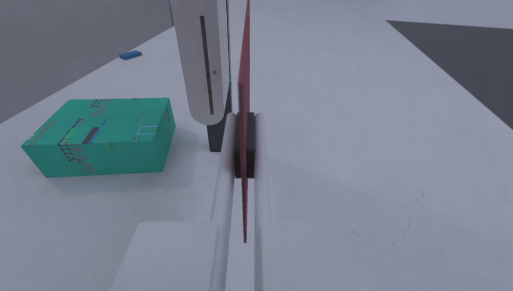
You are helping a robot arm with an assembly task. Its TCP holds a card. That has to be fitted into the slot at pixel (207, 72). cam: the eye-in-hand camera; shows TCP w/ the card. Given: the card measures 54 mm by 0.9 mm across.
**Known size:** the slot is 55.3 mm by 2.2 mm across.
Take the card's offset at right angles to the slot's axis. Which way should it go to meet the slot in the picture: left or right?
Left

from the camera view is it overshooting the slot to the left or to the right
to the right

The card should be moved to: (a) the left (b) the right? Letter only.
a

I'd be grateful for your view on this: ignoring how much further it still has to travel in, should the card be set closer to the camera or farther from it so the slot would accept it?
farther

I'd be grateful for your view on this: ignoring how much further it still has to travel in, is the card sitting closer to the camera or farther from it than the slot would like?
closer
